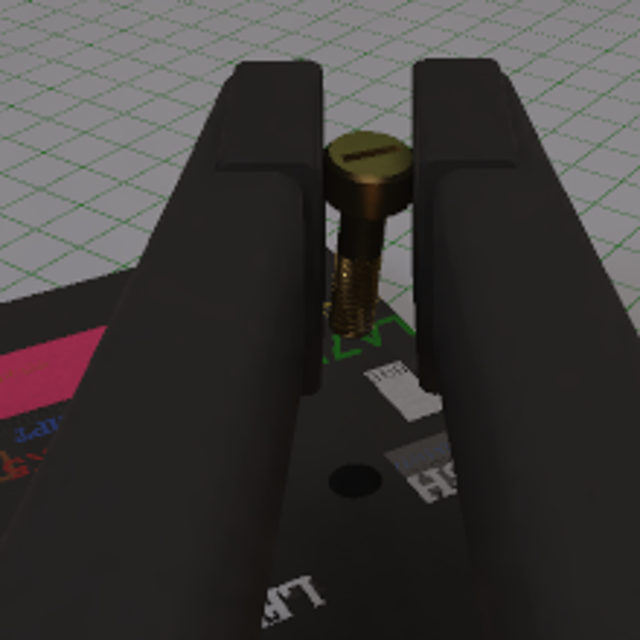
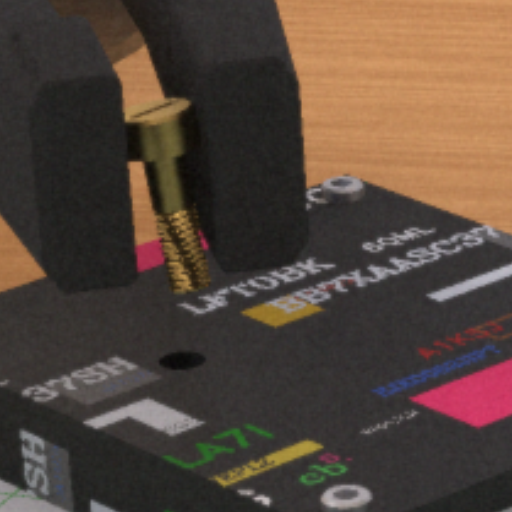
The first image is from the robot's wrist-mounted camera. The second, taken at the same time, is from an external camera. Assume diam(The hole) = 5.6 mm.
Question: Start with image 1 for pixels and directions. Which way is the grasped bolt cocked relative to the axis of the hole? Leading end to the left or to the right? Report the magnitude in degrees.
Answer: 6.1 degrees left

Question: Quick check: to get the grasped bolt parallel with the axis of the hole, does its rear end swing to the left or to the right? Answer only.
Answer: Left

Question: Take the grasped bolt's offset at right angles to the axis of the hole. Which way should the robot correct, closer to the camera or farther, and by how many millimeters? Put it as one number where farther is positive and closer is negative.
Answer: -9 mm

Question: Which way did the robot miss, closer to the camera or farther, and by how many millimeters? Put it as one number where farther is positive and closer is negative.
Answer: +9 mm

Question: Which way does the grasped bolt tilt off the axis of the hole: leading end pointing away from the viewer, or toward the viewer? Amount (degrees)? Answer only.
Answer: 6.0 degrees away

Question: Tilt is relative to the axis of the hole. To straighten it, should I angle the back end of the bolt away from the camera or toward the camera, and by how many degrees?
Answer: Away from the camera, 6.0 degrees
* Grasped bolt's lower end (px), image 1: x=350, y=325
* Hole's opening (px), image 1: x=355, y=480
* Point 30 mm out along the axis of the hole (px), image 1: x=352, y=218
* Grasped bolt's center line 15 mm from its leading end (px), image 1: x=364, y=205
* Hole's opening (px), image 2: x=182, y=360
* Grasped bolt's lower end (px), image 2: x=190, y=286
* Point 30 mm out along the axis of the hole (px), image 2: x=162, y=121
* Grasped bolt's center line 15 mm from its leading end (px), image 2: x=164, y=162
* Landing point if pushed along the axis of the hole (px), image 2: x=198, y=387
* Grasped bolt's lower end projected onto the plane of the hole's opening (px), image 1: x=351, y=428

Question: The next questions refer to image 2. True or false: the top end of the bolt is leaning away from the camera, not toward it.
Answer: True

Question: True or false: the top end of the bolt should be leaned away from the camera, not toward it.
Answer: False
